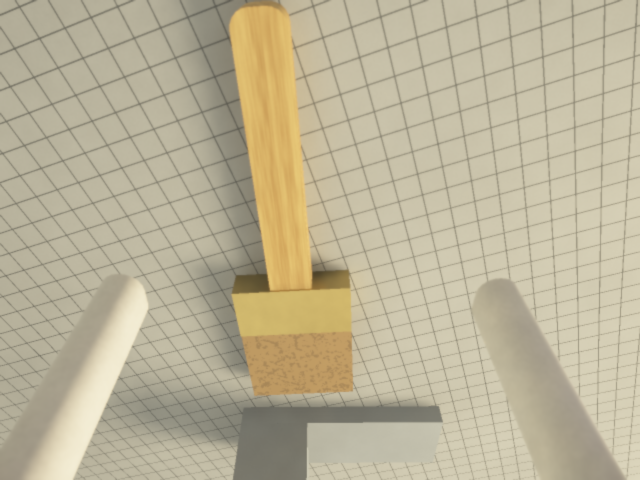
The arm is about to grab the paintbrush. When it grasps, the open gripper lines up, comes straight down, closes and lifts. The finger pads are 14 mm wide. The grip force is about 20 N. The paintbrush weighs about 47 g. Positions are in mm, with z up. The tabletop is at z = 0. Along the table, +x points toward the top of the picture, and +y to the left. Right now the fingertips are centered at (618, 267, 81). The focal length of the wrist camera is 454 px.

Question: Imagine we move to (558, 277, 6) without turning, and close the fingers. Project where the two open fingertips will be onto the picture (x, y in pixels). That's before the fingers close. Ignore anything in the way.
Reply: (205, 285) and (377, 287)

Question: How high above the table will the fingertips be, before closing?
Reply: 6 mm

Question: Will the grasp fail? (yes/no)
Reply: no
